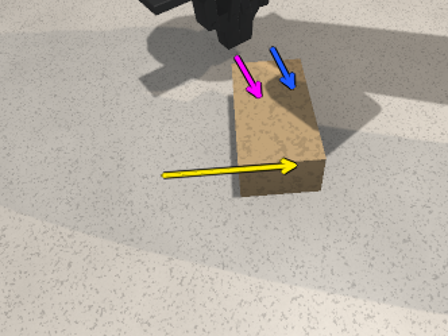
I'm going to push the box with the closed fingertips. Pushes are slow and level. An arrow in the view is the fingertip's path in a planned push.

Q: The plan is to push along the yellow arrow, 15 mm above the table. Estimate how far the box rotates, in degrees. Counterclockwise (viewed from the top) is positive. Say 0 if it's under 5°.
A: 43
